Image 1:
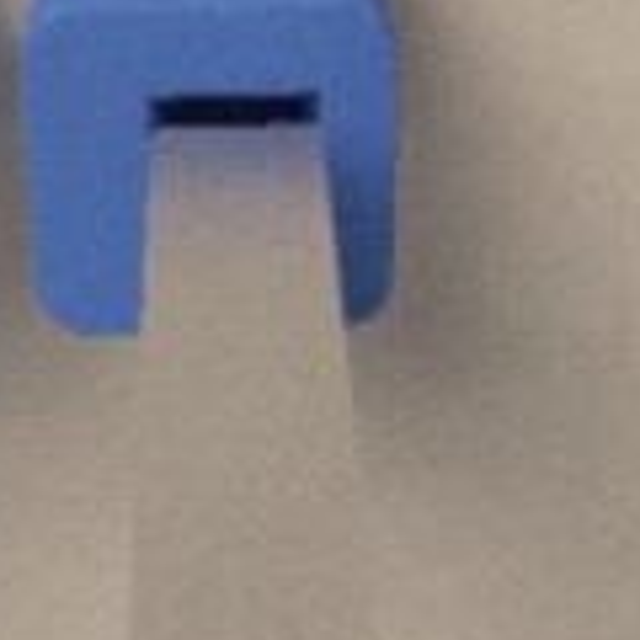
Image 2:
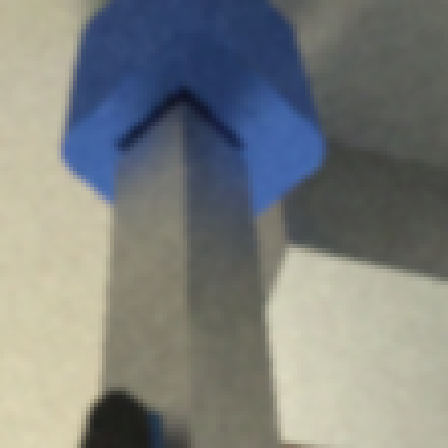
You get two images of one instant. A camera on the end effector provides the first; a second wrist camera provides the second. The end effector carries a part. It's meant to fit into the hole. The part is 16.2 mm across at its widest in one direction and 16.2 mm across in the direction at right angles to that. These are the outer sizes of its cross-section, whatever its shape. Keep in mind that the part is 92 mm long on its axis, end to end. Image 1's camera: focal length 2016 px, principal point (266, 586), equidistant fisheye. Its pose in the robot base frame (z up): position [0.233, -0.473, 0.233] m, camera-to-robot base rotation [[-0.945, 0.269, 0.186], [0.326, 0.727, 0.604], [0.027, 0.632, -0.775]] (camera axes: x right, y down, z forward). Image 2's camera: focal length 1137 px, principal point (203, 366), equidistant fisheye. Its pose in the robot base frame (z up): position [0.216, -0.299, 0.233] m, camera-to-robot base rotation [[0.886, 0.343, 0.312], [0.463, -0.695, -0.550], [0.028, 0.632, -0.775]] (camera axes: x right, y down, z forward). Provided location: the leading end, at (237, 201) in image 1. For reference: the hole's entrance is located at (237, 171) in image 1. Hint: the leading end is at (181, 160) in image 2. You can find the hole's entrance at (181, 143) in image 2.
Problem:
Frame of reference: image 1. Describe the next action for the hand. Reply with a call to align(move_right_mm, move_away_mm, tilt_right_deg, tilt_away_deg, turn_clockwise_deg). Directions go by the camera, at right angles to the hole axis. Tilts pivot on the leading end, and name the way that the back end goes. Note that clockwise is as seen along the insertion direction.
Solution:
align(0.0, 0.0, 0, 0, 0)
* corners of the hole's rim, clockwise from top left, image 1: (151, 100), (319, 96), (318, 241), (158, 245)
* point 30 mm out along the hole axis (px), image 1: (242, 328)
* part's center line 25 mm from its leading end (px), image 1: (241, 336)
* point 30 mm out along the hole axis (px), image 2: (183, 233)
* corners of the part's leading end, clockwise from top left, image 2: (116, 160), (182, 101), (247, 160), (181, 216)
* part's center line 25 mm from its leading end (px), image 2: (183, 237)
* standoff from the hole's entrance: 0.0062 m
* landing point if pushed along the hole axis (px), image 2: (181, 143)
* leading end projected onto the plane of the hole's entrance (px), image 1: (236, 172)
